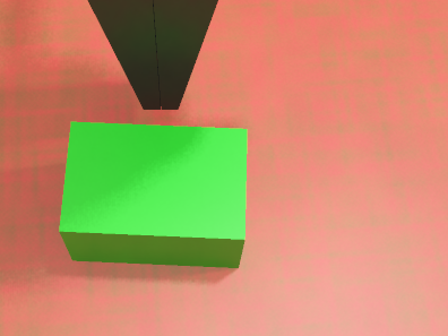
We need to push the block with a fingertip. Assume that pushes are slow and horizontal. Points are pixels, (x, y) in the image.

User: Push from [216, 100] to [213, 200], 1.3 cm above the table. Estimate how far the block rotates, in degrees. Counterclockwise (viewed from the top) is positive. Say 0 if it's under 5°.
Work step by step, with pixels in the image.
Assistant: In the image, it goes mostly down.
The center of mass is at [157, 196].
The push's line passes right of the center of mass.
Pushing down, right of the center of mass, turns it clockwise.
Answer: -36
